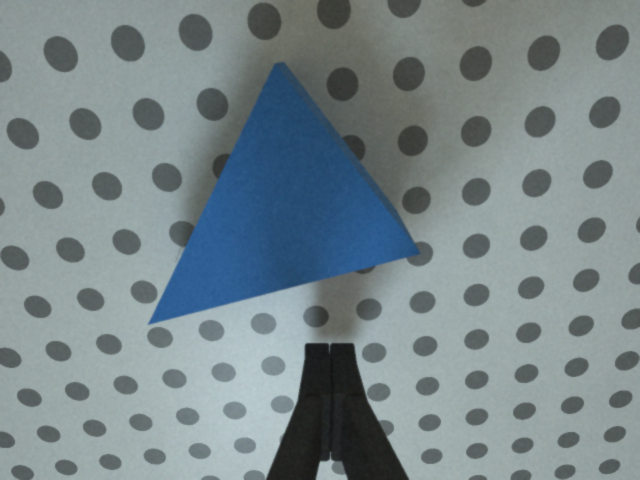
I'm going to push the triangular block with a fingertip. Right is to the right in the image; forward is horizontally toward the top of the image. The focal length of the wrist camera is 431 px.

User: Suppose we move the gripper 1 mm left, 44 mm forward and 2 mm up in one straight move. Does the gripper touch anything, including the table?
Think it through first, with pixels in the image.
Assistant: Path of the gripper's tip: (328, 375) to (325, 241)
Height above the table: 15 mm to 17 mm
After 28 mm, a finger hits the triangular block at (303, 257).
Answer: Yes.
